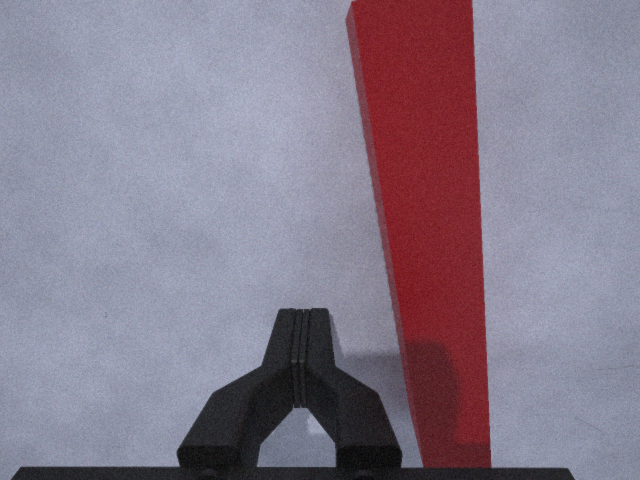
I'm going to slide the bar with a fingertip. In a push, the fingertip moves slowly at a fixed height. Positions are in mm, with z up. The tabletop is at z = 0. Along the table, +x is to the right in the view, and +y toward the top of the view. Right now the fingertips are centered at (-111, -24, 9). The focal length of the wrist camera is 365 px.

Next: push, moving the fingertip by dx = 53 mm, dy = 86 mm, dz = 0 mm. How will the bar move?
It slides, and turns clockwise by about 25° (seen from above).
